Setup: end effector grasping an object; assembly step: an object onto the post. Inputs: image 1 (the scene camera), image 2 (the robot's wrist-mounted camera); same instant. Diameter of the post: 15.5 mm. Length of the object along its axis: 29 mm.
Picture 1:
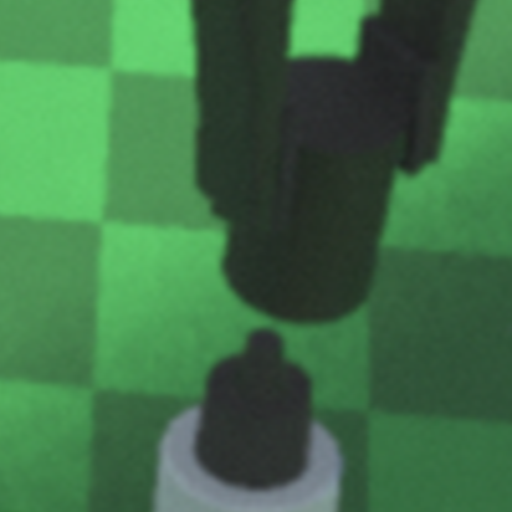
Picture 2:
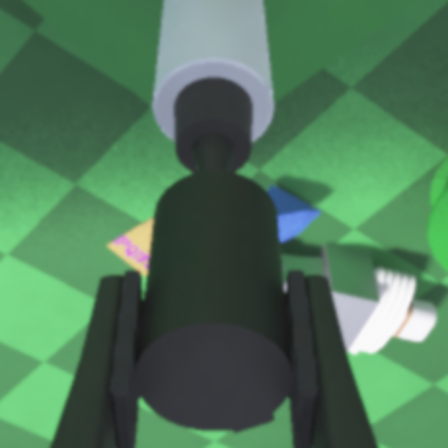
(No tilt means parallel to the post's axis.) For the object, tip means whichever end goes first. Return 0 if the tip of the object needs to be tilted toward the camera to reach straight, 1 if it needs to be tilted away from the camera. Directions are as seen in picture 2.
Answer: 0
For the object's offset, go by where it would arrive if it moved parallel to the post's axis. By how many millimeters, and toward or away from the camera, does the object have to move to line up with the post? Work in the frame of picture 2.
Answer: 4.6 mm away from the camera.
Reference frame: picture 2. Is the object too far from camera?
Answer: No
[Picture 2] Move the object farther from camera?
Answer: Yes
